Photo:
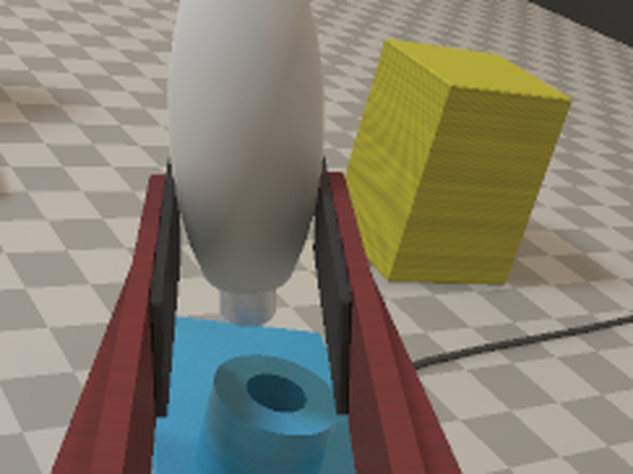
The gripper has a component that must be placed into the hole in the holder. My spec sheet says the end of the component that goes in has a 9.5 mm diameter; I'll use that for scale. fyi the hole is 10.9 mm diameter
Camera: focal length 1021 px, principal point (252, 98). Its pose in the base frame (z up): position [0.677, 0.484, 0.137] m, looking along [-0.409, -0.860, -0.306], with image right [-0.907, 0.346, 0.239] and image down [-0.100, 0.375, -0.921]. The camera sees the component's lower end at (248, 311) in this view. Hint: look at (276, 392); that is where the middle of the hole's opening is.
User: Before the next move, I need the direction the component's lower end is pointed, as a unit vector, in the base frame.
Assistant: [-0.26, 0.02, -0.97]
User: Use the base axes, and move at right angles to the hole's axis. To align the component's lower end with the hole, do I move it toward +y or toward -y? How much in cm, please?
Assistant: 0.53 cm +y
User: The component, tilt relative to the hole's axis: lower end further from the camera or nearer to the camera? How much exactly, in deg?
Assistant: 7° further
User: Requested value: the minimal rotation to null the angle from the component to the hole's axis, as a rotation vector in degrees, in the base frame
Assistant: [-1, -15, 0]
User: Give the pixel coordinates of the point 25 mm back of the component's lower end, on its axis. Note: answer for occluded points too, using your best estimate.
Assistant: (246, 181)
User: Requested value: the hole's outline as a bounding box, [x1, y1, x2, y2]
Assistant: [246, 373, 306, 412]
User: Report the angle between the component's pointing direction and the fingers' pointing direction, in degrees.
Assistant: 90
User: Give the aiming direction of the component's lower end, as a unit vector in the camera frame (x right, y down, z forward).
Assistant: [0.01, 0.92, 0.38]
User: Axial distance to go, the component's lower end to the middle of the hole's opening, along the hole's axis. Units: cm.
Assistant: 1.29 cm
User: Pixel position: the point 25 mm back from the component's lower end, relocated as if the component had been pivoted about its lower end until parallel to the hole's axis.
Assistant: (284, 181)
